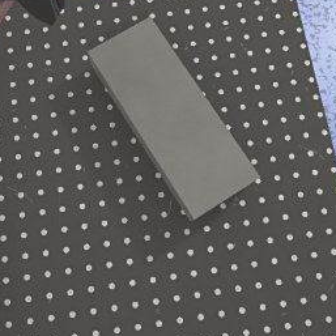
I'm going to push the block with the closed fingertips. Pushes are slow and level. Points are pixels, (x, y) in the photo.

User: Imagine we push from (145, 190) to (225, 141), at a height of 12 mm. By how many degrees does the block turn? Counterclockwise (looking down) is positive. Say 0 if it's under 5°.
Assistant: 41
